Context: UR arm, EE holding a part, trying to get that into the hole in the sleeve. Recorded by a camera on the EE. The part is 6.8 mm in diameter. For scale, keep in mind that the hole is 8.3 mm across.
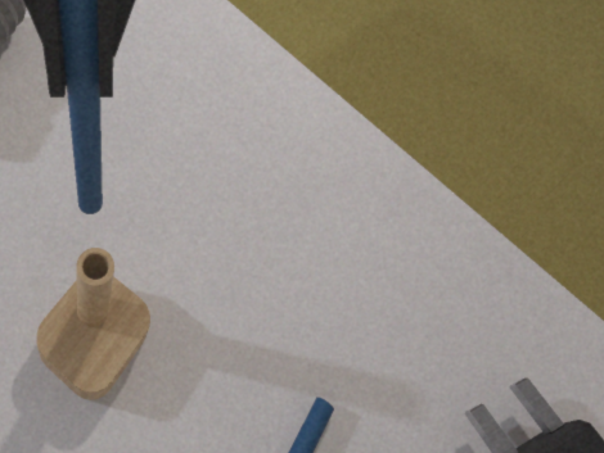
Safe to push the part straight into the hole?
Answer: Not yet. Tilt the part's top 2.2 degrees right, pivoting on its lower end. Move the part 0.0023 m right and 0.0050 m toward the camera. Then guide it straight in.
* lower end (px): [90, 203]
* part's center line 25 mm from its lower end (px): [87, 158]
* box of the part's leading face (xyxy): [78, 191, 102, 214]
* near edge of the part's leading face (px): [89, 214]
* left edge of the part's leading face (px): [78, 202]
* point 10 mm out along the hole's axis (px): [96, 254]
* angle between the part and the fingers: 17.9 degrees
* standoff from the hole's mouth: 0.0342 m
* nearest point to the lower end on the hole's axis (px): [98, 220]
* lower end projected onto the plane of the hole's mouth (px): [89, 250]
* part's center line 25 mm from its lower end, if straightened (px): [91, 156]
